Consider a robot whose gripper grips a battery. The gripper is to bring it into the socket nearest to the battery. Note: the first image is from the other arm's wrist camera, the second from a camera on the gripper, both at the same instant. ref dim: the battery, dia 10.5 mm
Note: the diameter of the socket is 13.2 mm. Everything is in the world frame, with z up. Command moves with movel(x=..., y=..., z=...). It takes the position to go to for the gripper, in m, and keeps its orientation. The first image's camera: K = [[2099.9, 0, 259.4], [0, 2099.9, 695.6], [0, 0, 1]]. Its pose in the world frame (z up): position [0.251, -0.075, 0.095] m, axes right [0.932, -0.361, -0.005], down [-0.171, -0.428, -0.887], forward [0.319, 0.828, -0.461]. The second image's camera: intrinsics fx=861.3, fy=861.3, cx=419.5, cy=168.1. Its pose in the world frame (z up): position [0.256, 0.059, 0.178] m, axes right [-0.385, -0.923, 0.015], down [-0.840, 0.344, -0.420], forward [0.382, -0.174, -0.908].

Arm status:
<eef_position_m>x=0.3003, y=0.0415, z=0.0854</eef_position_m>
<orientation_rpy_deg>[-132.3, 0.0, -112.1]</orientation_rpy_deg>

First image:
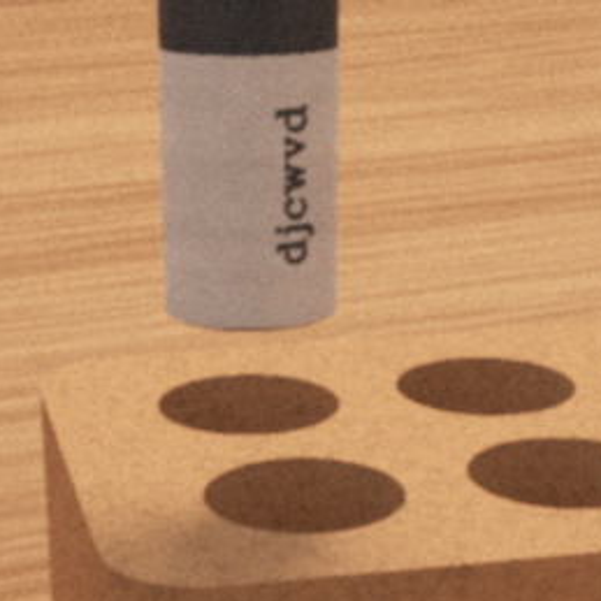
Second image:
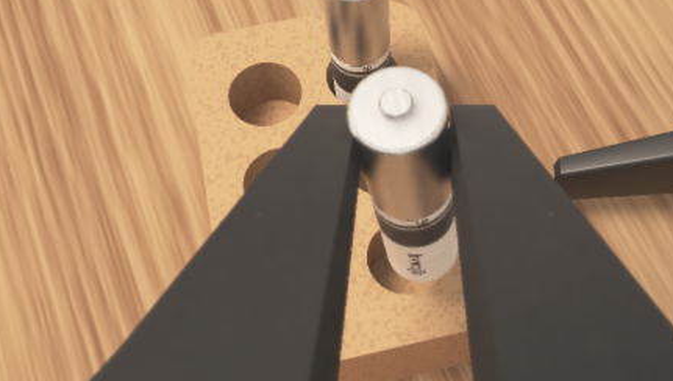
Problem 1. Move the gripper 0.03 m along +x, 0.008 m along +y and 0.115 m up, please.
movel(x=0.3303, y=0.0495, z=0.2004)
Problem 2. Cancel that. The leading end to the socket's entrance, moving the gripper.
movel(x=0.3043, y=0.0424, z=0.0727)
